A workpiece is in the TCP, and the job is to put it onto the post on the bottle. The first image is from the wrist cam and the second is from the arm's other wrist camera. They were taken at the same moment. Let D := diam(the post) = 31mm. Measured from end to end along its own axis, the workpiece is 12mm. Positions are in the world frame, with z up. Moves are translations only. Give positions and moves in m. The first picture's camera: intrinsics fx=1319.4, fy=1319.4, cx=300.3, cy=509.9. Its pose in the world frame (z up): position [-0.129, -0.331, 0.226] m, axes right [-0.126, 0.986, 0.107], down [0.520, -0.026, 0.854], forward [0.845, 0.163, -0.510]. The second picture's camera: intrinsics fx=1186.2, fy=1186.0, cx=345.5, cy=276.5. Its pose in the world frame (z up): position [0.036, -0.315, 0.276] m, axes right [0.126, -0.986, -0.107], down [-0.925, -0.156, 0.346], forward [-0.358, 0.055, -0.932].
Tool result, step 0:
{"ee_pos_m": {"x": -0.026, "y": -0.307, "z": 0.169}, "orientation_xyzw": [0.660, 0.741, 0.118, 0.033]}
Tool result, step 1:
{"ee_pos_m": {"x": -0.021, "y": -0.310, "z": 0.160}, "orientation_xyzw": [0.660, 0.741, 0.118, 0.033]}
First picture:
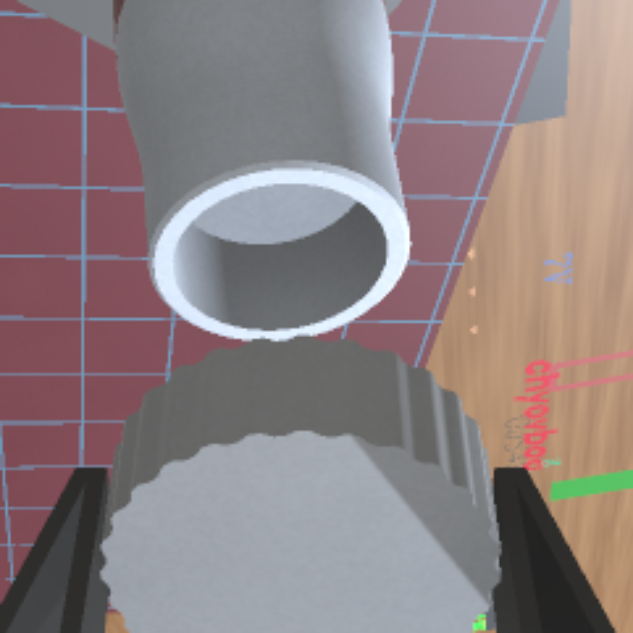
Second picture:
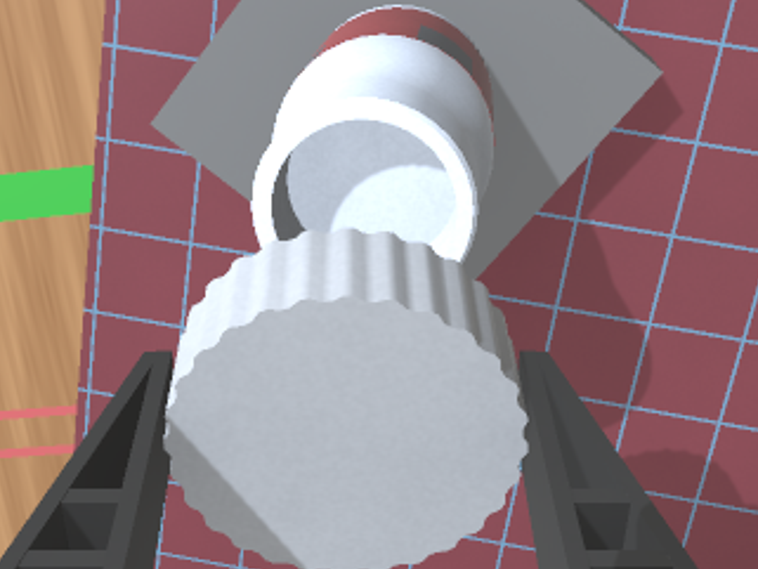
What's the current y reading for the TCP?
-0.310 m
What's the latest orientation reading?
[0.660, 0.741, 0.118, 0.033]
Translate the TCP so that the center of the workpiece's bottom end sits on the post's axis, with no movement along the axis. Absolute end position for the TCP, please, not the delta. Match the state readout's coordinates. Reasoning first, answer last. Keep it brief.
Now at {"x": -0.021, "y": -0.310, "z": 0.160}
Move by {"x": 0.007, "y": 0.002, "z": 0.000}
x: -0.021 + 0.007 = -0.014
y: -0.310 + 0.002 = -0.308
z: 0.160 + 0.000 = 0.160
Final answer: {"x": -0.014, "y": -0.308, "z": 0.160}
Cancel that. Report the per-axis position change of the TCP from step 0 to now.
{"x": 0.005, "y": -0.003, "z": -0.009}
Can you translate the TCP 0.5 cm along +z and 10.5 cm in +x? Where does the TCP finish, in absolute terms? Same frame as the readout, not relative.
{"x": 0.084, "y": -0.310, "z": 0.165}
